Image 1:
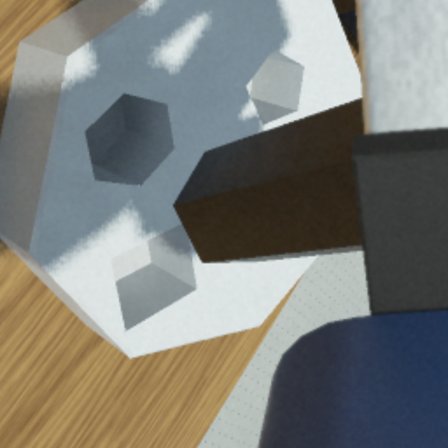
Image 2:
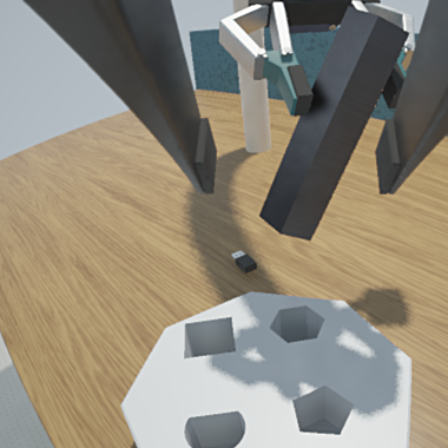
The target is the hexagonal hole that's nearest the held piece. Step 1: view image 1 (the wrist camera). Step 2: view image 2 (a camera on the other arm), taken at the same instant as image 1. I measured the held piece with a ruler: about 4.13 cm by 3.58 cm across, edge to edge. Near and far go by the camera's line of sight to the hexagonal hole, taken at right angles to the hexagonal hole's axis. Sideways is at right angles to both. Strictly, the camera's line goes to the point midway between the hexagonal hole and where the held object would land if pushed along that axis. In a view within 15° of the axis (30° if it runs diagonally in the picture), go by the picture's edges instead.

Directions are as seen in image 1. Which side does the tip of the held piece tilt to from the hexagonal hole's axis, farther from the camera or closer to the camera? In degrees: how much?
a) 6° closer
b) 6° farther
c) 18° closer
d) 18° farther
d

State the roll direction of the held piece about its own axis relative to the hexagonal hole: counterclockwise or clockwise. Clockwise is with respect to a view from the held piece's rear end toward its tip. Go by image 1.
Counterclockwise

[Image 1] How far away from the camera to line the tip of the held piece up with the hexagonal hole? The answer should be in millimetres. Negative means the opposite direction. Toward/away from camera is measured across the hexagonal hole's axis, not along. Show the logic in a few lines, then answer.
Image 1: tip at x=232, y=207, hexagonal hole at x=132, y=140
Image 2: tip at x=288, y=223, hexagonal hole at x=297, y=323
Let g be the gap along the axis, d the offset away from image 1's camera, and s the offset downward in image 1
s ≈ 7.9 mm
In image 1 it looks 37.4 mm out along the axis: 0.57 g + 0.82 d - 0.02 s = 37.4
In image 2 it looks 63.9 mm out along the axis: 0.73 g - 0.58 d + 0.37 s = 63.9
Solving: g = 77.3 mm, d = -7.9 mm
So: 7.9

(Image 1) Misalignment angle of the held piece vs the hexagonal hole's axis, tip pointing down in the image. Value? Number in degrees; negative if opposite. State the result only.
18

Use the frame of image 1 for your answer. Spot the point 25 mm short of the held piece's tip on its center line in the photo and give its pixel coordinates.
x=275, y=197

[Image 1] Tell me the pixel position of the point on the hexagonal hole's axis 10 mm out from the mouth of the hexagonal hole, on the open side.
x=146, y=146

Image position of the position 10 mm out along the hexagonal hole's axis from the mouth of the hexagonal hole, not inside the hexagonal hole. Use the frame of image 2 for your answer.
x=296, y=313

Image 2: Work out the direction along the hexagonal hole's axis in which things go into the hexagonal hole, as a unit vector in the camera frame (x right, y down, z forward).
[0.05, 0.79, 0.61]

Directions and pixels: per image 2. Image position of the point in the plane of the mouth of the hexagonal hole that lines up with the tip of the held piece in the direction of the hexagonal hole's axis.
x=293, y=313

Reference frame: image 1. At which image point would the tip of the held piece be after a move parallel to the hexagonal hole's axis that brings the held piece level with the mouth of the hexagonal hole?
x=107, y=151

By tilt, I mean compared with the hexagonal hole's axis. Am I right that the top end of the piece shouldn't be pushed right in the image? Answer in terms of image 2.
Yes

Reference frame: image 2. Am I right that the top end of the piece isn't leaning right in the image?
No
